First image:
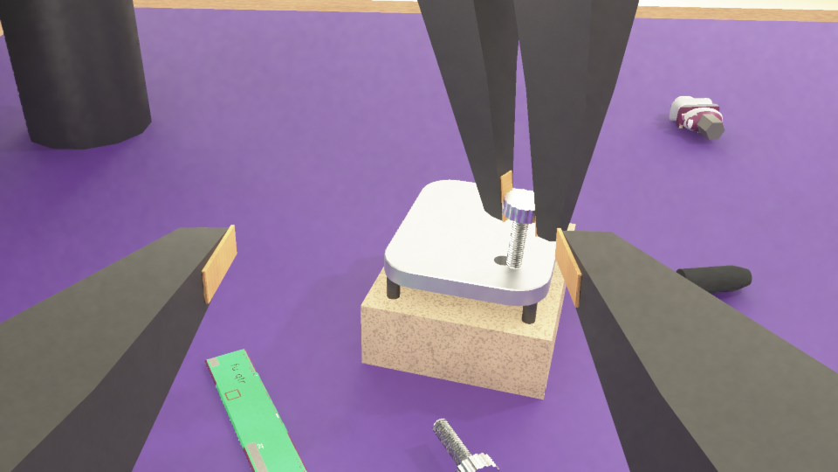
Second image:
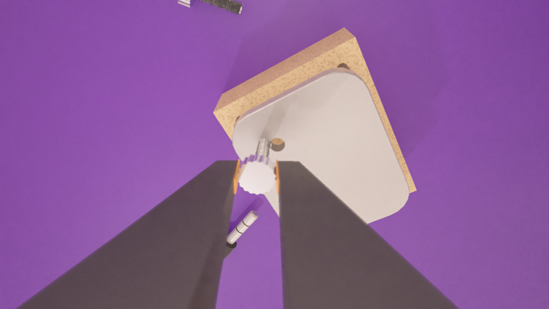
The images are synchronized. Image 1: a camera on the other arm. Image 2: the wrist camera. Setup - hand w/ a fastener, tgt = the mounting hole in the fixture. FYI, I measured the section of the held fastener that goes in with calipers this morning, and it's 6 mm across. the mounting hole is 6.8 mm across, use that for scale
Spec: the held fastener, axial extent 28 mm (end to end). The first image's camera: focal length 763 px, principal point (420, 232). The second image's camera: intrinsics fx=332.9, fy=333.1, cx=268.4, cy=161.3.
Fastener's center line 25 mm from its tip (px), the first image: (523, 206)
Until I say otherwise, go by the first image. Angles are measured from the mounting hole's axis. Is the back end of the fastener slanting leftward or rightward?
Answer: It slants rightward.
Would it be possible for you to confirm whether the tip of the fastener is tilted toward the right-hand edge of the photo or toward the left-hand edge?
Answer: It is tilted toward the left-hand edge.
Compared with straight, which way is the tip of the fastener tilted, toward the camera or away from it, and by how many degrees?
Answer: Away from the camera, 2°
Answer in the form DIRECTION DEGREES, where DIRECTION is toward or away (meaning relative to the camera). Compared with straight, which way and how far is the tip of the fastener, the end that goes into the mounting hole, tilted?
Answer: away 2
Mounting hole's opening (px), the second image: (277, 144)
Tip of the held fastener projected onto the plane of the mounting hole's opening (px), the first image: (513, 267)
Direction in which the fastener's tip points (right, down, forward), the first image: [-0.07, 0.84, 0.54]
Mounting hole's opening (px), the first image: (503, 260)
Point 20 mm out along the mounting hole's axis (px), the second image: (276, 168)
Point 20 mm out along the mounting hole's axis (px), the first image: (507, 213)
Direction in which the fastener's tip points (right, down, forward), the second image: [0.10, -0.49, 0.86]
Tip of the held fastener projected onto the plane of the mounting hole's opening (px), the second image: (264, 143)
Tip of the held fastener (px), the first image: (513, 264)
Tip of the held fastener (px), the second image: (264, 144)
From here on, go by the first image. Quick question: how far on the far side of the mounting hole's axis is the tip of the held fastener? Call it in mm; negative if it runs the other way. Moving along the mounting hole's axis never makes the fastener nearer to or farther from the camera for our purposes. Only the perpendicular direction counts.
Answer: -3.8
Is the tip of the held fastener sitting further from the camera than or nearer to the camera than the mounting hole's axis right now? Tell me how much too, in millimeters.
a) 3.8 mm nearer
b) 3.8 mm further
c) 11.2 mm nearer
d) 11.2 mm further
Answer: a
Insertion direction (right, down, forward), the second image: [0.03, -0.49, 0.87]
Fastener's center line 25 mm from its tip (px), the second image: (257, 174)
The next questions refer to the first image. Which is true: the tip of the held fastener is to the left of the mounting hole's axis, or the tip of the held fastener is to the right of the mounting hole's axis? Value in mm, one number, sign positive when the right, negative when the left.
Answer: 4.0
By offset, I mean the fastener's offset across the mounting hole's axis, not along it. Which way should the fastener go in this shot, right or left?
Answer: It should go left.
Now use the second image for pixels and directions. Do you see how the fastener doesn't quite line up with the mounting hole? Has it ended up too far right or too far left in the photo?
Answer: It's ended up too far left.
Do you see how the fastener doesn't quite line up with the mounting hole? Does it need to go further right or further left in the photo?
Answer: It needs to go further right.
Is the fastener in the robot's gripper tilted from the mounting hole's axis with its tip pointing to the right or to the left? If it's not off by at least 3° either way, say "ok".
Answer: Right
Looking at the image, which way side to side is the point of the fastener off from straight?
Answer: Right
